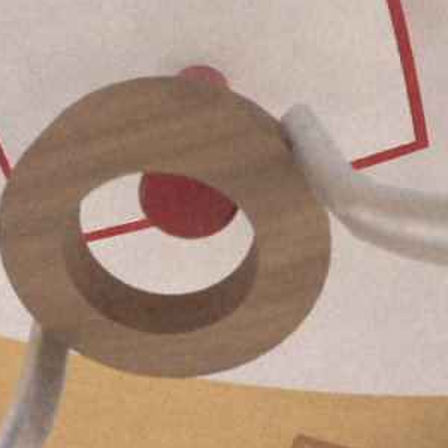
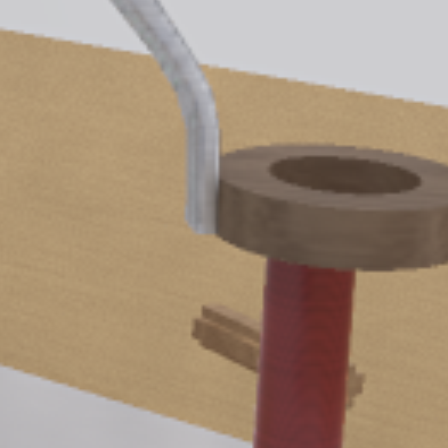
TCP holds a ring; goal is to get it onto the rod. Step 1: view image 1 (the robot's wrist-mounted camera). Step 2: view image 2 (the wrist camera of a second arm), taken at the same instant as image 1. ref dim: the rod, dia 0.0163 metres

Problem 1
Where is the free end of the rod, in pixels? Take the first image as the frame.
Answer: [189, 199]

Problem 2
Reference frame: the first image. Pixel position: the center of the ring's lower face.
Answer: [166, 224]

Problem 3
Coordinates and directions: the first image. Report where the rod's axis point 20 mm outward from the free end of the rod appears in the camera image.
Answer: [180, 274]

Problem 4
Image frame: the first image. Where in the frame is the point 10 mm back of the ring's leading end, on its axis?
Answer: [159, 259]

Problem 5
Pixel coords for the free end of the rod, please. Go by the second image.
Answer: [313, 234]

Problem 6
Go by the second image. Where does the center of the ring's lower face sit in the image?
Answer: [340, 230]

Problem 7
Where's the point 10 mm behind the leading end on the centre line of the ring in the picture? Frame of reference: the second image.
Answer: [344, 177]

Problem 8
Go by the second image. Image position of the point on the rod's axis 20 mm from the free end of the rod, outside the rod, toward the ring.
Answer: [321, 125]

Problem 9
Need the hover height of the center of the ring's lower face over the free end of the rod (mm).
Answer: 0.3 mm

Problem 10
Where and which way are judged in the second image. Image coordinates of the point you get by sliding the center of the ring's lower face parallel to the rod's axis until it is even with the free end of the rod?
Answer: [340, 232]

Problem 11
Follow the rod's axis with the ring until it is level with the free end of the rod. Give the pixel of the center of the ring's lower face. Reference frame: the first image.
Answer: [166, 223]

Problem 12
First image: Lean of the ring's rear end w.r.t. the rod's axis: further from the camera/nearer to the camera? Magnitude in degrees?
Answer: 0°

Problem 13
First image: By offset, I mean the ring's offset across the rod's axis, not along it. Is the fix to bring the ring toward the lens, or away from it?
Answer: Toward the lens, 5.0 mm.

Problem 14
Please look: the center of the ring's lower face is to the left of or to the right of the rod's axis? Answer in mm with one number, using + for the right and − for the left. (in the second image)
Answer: 4.8
